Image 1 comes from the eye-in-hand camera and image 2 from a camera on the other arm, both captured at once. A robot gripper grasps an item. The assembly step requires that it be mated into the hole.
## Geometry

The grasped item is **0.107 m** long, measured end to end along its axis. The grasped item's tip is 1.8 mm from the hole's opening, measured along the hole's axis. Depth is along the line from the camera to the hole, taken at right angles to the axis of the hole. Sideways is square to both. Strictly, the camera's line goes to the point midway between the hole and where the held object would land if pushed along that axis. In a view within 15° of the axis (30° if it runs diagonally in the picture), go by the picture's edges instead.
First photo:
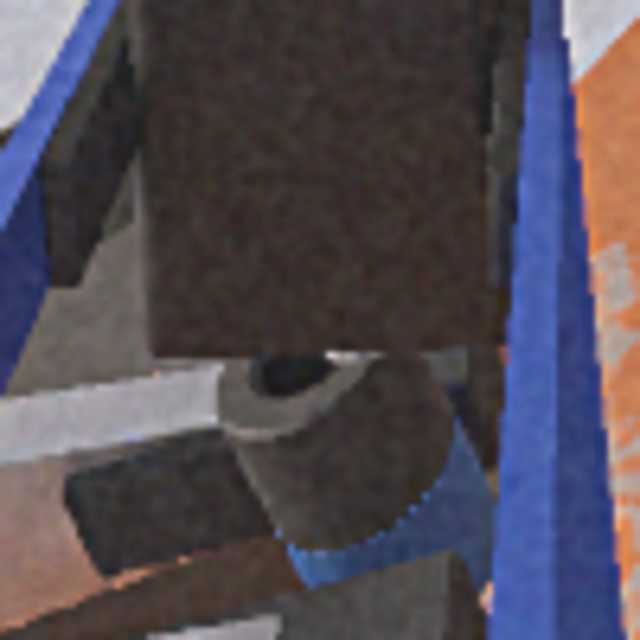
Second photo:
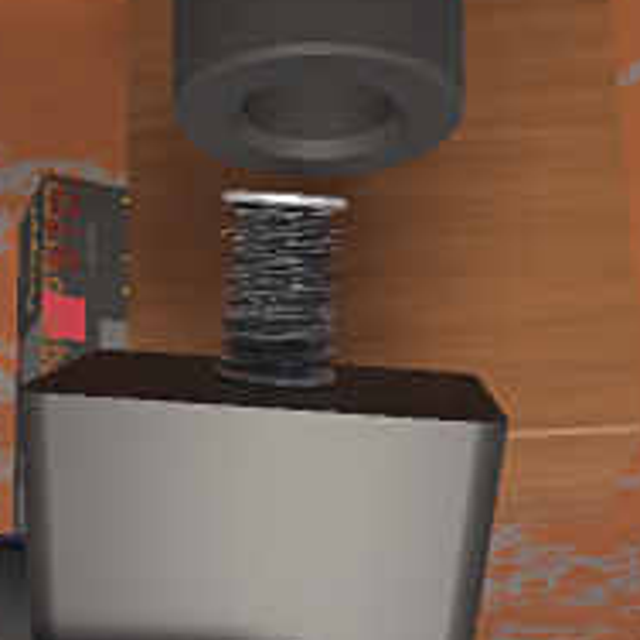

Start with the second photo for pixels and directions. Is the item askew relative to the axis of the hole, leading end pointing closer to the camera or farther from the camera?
closer
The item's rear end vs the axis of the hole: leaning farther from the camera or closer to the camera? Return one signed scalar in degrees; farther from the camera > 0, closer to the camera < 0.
21.0
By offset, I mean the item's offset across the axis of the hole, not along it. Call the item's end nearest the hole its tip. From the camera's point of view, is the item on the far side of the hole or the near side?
The far side
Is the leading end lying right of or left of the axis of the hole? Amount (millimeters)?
2.0 mm left
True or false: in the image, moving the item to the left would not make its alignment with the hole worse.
False
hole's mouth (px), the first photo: (304, 348)
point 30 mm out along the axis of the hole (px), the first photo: (152, 53)
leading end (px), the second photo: (285, 193)
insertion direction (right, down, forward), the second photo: [-0.01, -1.00, 0.07]
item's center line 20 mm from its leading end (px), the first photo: (343, 124)
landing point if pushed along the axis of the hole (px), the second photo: (285, 164)
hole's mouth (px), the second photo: (318, 121)
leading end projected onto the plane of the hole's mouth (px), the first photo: (366, 344)
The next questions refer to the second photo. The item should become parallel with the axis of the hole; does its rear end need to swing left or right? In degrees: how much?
3.9 degrees right
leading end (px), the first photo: (357, 326)
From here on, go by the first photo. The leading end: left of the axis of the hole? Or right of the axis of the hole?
right
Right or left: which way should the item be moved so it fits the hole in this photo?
left
